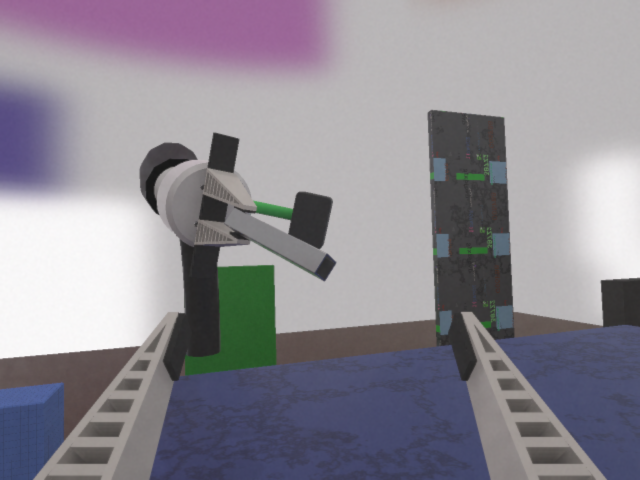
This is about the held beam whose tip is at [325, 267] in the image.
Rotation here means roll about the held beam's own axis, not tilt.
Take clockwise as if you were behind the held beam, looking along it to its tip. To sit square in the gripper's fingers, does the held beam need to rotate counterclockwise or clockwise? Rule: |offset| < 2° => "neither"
Clockwise

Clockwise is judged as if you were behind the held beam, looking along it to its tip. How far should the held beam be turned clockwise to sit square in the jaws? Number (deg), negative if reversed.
27
